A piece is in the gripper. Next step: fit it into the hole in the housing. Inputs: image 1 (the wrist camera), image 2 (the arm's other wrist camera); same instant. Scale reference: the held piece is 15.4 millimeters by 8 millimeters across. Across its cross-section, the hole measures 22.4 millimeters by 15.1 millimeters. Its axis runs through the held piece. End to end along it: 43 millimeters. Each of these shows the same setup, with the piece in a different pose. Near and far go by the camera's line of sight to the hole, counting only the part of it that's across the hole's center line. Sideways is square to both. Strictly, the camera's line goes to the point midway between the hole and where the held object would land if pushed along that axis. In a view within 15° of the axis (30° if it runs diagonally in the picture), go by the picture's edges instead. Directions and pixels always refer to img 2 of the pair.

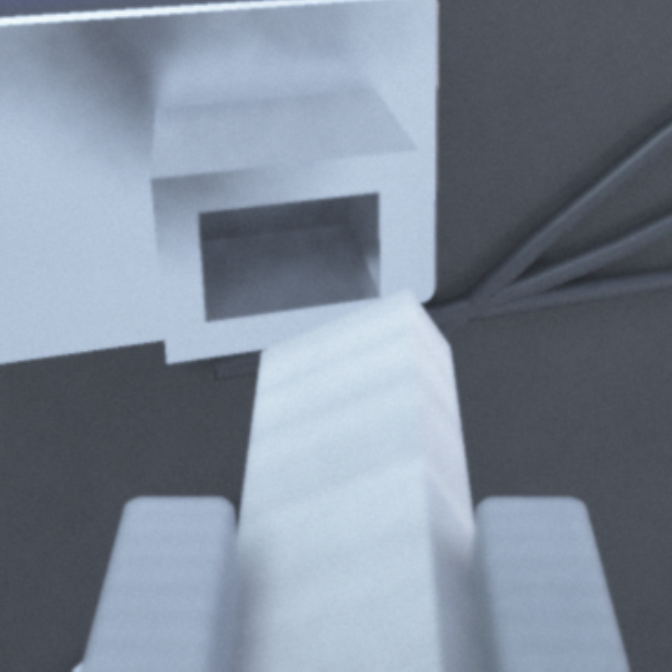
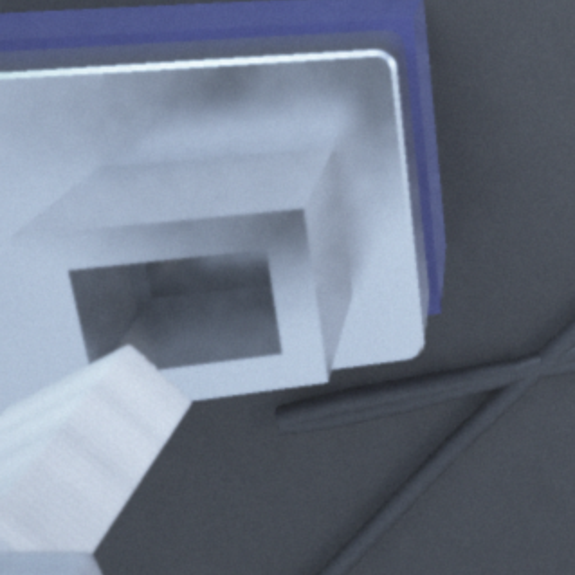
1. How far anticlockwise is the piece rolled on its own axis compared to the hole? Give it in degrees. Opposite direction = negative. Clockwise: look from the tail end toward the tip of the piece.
+30

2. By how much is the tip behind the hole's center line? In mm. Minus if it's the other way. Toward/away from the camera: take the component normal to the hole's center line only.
-6.4

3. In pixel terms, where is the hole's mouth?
(179, 313)

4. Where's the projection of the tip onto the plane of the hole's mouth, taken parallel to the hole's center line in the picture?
(194, 268)

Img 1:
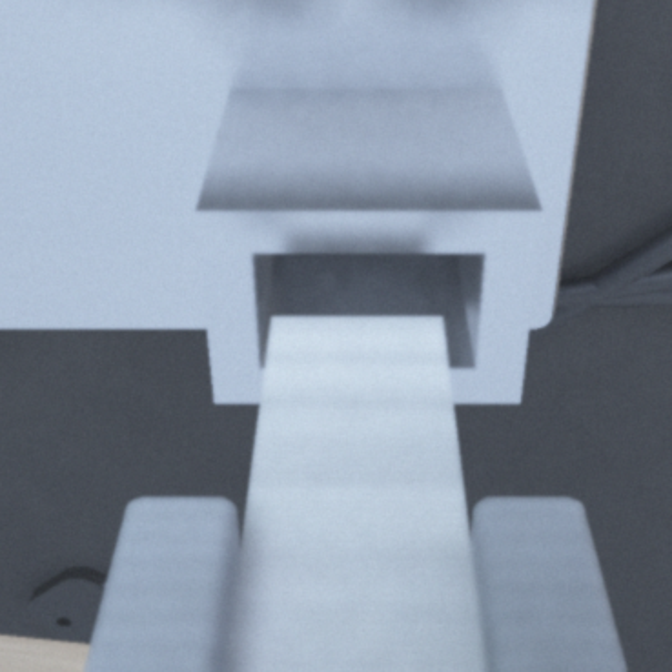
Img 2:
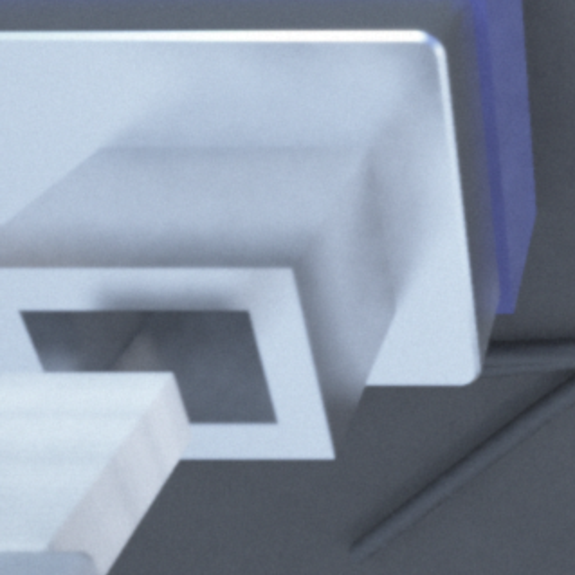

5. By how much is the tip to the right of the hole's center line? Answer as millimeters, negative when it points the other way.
-1.8

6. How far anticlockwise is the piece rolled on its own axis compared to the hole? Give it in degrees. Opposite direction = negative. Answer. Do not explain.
0

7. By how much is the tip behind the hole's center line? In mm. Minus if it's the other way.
-0.4

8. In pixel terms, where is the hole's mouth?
(153, 369)

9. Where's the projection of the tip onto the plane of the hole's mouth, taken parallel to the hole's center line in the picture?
(138, 358)

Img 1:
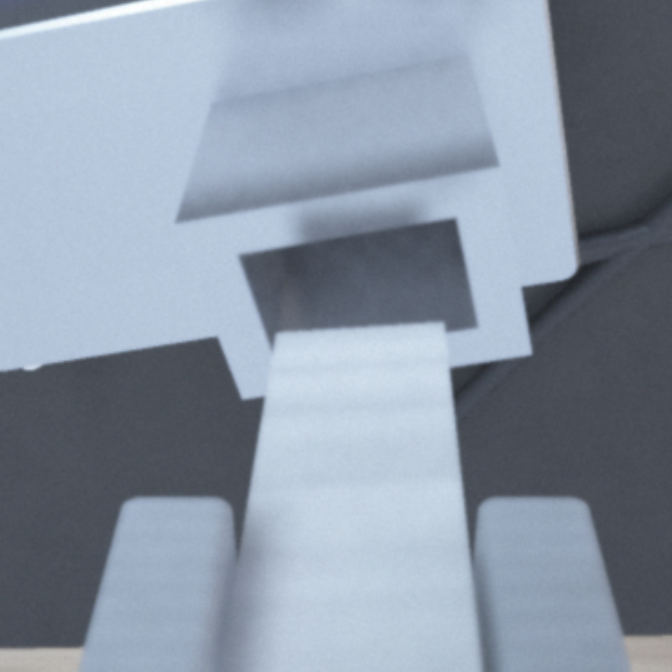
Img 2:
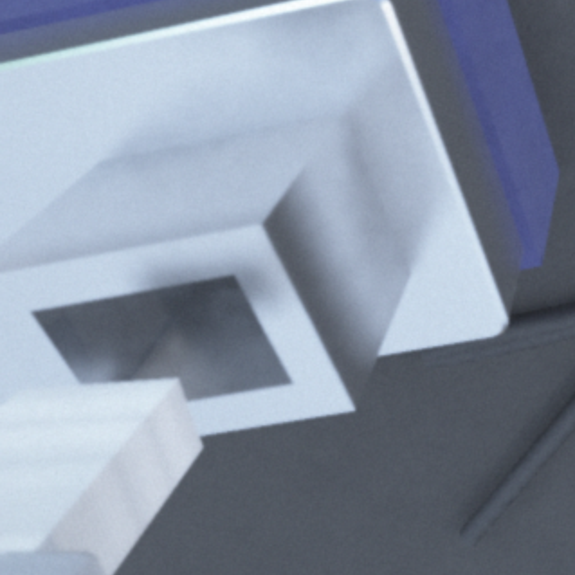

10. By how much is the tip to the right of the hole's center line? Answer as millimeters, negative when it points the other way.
0.0

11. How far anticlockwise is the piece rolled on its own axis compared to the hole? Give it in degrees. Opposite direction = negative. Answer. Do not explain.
-6

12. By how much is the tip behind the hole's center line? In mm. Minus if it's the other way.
-0.3

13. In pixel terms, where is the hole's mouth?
(165, 348)

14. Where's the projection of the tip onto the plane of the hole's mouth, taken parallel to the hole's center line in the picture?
(166, 347)
